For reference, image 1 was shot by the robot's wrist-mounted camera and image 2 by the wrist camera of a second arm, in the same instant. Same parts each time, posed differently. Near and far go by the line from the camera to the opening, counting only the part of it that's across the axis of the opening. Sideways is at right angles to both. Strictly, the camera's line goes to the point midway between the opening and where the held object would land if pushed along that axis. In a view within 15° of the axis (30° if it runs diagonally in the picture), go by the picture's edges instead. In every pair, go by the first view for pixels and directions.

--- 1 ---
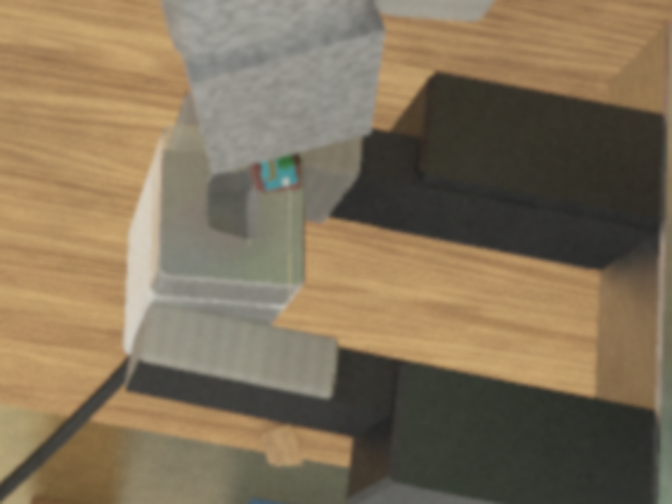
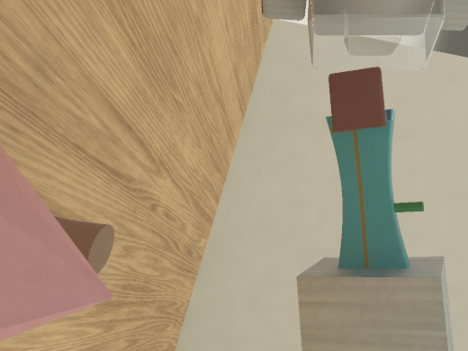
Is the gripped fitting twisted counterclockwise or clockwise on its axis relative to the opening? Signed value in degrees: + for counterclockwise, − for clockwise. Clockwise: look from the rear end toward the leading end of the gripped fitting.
14.9
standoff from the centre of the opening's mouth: 8.0 mm

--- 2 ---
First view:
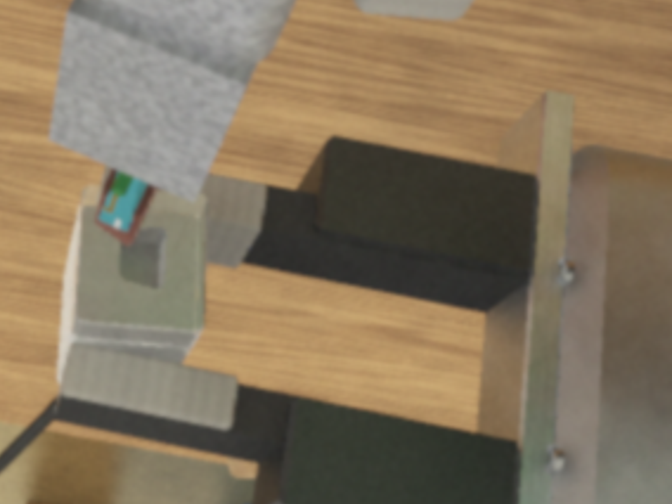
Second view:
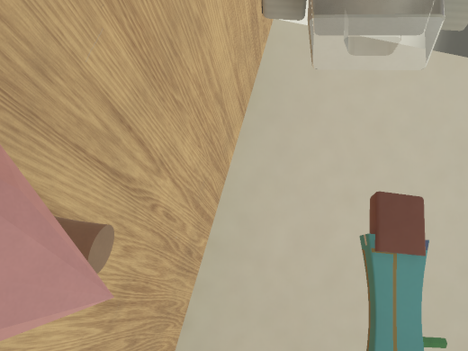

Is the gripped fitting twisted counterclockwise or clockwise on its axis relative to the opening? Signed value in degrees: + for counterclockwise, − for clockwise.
-20.5
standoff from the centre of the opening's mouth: 29.4 mm

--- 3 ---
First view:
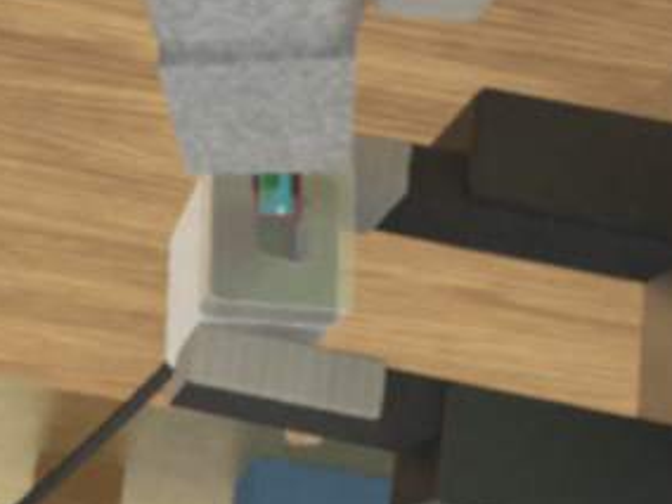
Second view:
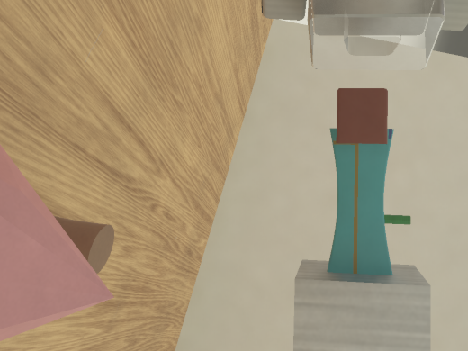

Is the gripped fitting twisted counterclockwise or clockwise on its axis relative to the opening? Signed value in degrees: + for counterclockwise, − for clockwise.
0.0
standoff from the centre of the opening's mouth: 8.6 mm

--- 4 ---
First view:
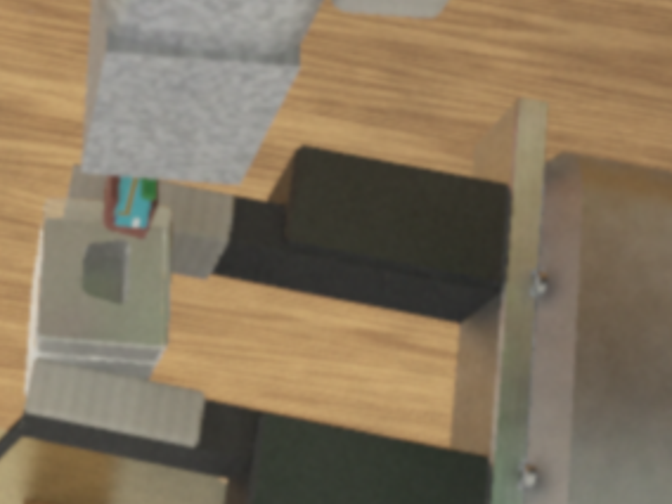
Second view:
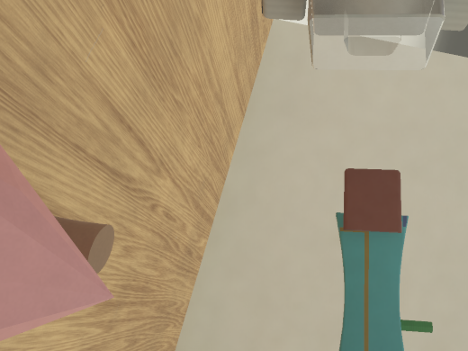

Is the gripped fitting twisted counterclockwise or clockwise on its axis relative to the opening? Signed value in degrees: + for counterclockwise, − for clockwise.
0.0
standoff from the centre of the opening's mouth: 26.5 mm

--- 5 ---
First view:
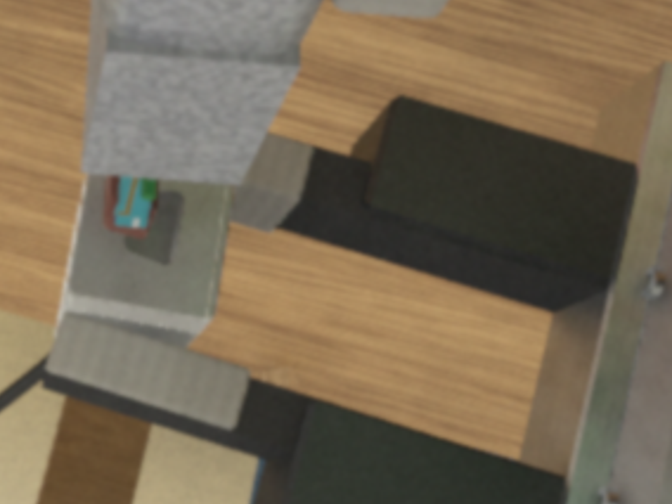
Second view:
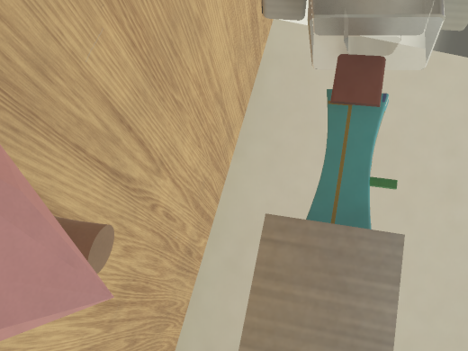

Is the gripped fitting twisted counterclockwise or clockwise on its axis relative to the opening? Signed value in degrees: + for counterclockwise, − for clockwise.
6.4
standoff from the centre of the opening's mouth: 1.2 mm

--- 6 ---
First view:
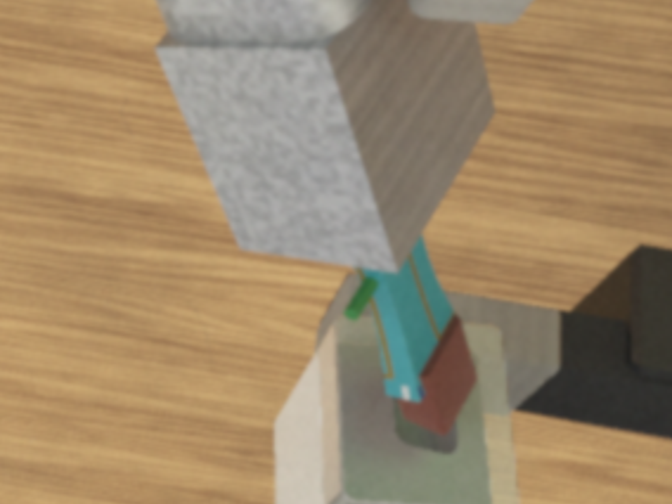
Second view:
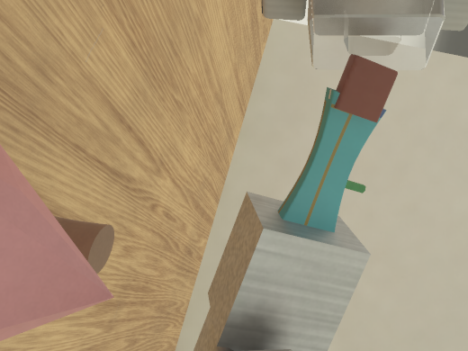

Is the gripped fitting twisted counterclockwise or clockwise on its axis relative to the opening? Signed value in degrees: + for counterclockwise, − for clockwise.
-28.2
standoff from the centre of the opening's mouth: 3.8 mm
